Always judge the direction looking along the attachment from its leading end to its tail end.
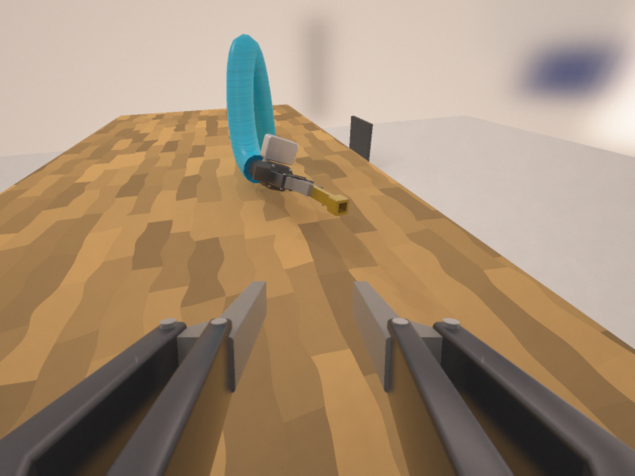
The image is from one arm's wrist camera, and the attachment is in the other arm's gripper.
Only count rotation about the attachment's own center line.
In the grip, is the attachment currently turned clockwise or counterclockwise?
Counterclockwise
